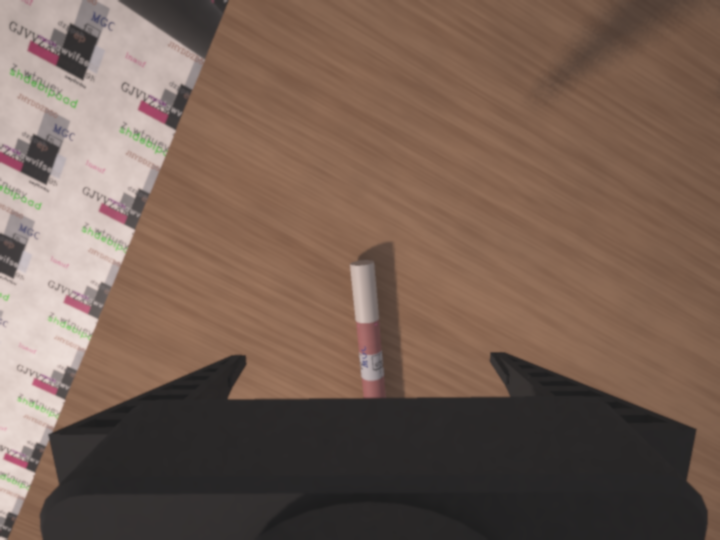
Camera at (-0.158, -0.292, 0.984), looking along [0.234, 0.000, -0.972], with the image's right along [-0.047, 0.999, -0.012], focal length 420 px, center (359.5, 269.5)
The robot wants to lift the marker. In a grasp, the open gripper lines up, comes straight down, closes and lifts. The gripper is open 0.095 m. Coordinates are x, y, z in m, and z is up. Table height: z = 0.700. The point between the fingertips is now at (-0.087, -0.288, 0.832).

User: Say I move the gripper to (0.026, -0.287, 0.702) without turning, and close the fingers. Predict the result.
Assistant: It's held firmly, and lifts cleanly.

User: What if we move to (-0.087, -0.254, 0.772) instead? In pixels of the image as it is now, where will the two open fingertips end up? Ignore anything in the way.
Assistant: (340, 312) and (520, 310)

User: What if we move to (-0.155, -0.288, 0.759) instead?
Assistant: (282, 178) and (464, 175)

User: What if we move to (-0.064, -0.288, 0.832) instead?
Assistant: (247, 409) and (483, 407)

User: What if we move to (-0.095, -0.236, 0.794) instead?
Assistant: (376, 313) and (577, 311)

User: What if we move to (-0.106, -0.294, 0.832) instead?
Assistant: (230, 310) and (480, 307)

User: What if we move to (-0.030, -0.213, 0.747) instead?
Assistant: (406, 388) and (560, 386)

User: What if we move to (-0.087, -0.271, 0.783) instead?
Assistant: (307, 318) and (495, 316)
